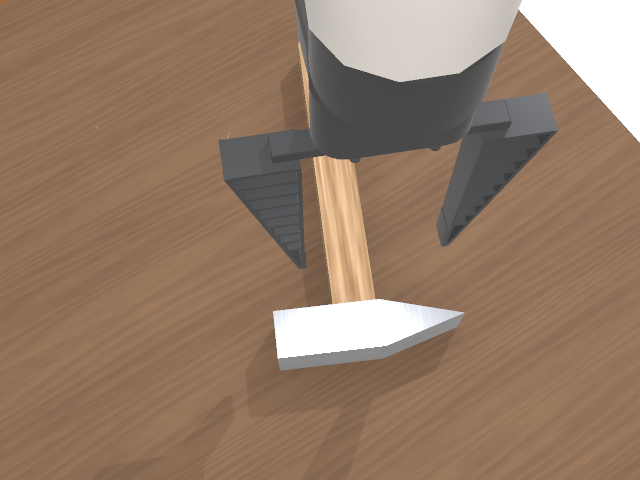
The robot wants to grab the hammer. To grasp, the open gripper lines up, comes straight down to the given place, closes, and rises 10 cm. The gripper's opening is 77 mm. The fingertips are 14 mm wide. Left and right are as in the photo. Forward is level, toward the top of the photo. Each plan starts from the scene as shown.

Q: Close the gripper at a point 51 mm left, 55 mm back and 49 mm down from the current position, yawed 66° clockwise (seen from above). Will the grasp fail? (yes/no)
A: yes

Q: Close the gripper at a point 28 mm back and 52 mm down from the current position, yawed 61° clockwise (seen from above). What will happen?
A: A finger hits the hammer on the way in.

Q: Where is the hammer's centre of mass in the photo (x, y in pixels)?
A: (349, 314)

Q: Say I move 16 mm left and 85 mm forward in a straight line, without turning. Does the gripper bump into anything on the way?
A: No.
